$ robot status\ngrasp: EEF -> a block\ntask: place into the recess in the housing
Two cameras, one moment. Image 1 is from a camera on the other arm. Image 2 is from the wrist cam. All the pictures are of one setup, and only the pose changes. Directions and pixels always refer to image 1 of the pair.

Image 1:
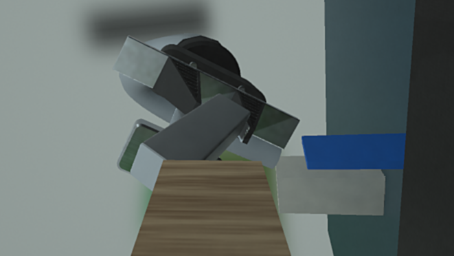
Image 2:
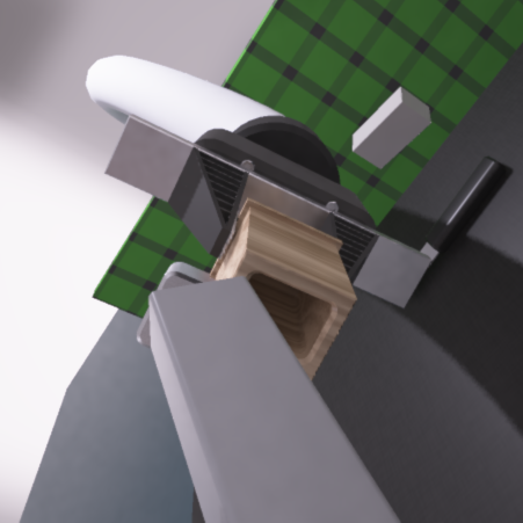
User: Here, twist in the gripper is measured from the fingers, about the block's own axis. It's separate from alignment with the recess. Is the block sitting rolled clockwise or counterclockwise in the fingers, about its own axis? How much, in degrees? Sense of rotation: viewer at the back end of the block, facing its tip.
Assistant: Clockwise, 7.0°

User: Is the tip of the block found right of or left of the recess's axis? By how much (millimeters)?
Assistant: Left, 17.3 mm

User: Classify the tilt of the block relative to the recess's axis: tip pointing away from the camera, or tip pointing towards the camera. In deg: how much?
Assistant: Away, 6.3°

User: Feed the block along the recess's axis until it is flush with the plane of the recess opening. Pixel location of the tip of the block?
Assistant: (150, 194)

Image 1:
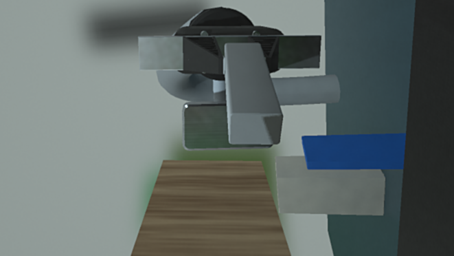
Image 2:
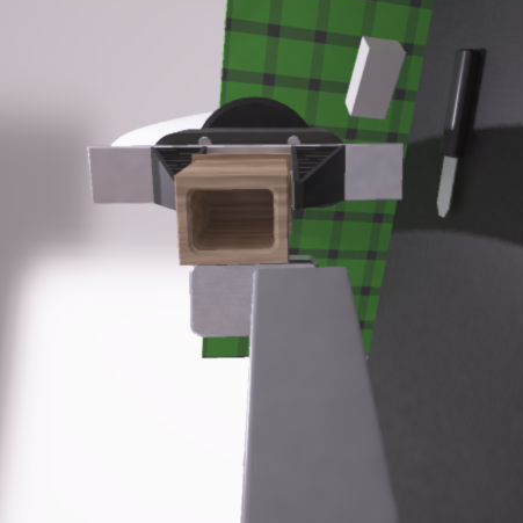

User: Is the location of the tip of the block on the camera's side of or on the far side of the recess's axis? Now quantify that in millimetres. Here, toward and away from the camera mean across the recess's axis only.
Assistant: Camera's side, 7.4 mm

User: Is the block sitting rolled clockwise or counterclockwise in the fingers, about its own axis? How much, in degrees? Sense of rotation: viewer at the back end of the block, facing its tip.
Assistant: Clockwise, 1.4°

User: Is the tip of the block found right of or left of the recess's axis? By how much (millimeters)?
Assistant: Right, 16.6 mm

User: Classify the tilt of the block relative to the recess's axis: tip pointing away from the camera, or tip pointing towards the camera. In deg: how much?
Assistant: Away, 17.3°

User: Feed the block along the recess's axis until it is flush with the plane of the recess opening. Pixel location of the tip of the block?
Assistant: (267, 164)
